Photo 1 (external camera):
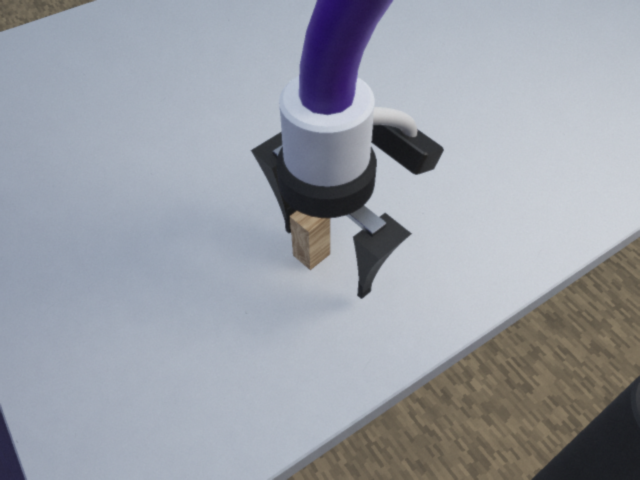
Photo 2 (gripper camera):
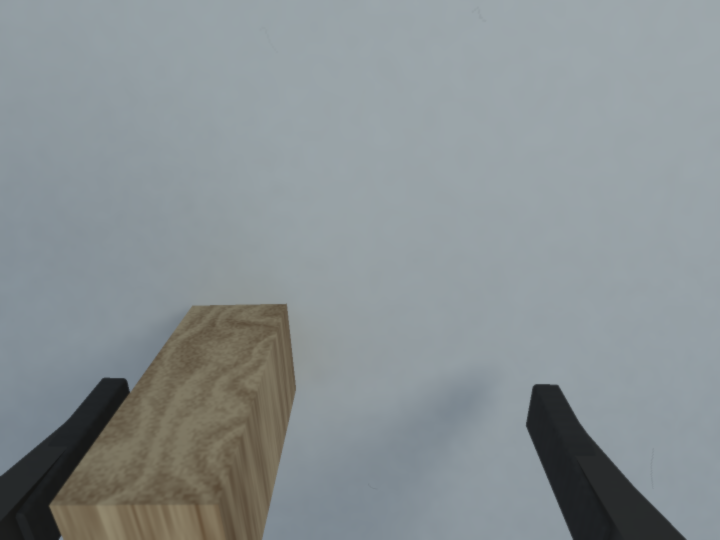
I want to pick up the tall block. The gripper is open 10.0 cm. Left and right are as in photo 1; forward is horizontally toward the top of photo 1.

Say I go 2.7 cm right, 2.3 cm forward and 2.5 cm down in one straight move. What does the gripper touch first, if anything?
The table
